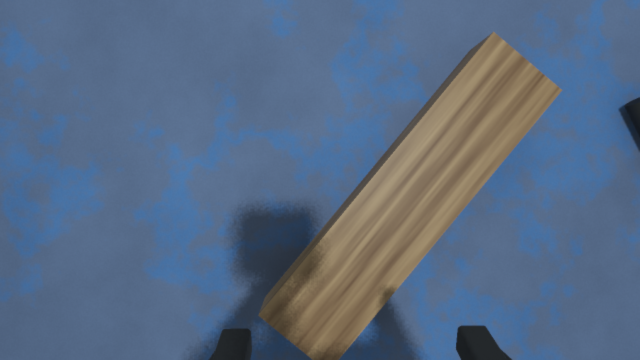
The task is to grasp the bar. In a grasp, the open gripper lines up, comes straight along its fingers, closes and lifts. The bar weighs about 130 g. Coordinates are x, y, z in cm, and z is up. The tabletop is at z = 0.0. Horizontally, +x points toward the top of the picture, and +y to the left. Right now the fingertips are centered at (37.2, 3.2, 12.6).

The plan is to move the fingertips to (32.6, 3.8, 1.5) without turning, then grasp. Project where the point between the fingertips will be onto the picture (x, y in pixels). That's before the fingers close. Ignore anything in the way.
(321, 346)

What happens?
It slips out as the fingers close.

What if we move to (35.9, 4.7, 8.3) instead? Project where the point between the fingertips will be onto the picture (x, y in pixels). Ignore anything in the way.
(298, 330)

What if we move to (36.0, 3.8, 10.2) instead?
(326, 350)

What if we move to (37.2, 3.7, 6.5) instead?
(326, 277)

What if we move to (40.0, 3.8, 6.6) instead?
(323, 206)
